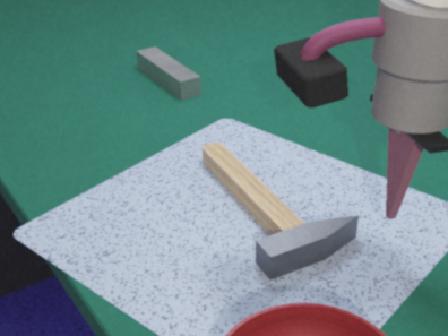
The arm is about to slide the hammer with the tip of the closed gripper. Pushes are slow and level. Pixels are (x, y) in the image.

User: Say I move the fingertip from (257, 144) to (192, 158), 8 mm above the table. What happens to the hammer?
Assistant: It slides, and turns counterclockwise by about 10° (seen from above).

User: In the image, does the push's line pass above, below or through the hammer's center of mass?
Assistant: Above it

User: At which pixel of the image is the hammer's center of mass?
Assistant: (296, 239)
